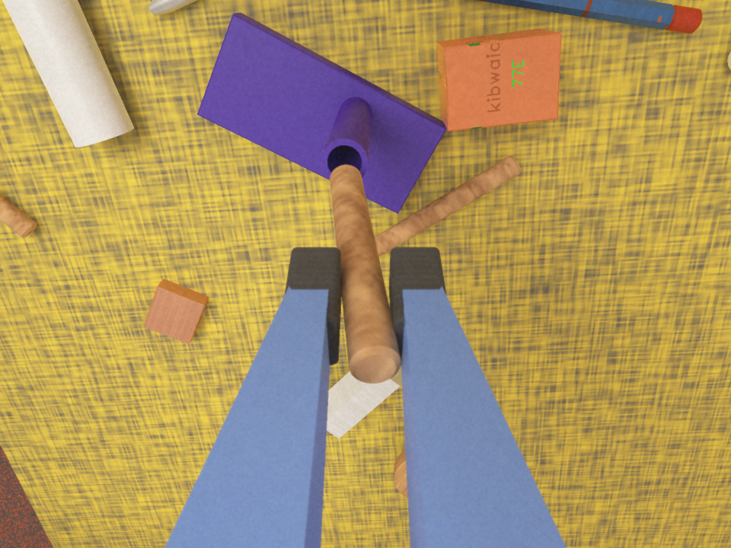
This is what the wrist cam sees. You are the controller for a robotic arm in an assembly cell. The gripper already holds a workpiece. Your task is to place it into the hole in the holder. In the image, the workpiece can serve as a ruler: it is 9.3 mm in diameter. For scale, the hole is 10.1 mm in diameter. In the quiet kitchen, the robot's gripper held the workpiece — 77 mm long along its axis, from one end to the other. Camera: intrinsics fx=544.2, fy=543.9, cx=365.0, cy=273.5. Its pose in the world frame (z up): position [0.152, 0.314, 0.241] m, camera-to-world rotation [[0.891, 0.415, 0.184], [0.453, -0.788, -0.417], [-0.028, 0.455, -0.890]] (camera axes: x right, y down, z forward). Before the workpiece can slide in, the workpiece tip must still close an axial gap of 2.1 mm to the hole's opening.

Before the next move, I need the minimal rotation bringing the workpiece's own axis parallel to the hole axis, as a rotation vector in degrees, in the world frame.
[-4, -10, 0]
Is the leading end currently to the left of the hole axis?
No
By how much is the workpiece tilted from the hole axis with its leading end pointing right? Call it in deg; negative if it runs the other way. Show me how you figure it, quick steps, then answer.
Leading end at x=345, y=178
50 mm back along its center line: x=361, y=278
If it were straight, that would be at x=331, y=249
The difference has a component of 36.3 px right
At about 4.72 px/mm, that's 36.3 / 4.72 = 7.7 mm
Its tail end leans asin(7.7 / 50) = 9° that way, so its leading end points left
Final answer: -9
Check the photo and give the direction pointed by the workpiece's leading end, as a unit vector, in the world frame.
[-0.18, 0.07, -0.98]
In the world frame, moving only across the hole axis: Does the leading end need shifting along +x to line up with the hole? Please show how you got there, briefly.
Move right ≈ -1.2 mm, along [0.97, 0.25, 0.00]
Move to the far side ≈ -3.8 mm, along [0.25, -0.97, 0.00]
x: -1.2 × 0.97 + -3.8 × 0.25 = -2.1 mm
Final answer: No
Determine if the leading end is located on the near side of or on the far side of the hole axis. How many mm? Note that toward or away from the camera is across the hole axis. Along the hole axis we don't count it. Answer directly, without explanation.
Far side, 3.8 mm
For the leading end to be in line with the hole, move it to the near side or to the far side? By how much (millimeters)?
Near side, 3.8 mm
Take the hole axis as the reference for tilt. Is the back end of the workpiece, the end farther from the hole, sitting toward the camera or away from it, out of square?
Away from it
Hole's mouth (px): x=344, y=162
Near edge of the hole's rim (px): x=348, y=145
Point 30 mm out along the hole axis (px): x=336, y=196
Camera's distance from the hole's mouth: 16.1 cm
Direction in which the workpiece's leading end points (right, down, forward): [-0.10, -0.58, 0.81]
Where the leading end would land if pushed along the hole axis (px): x=346, y=175
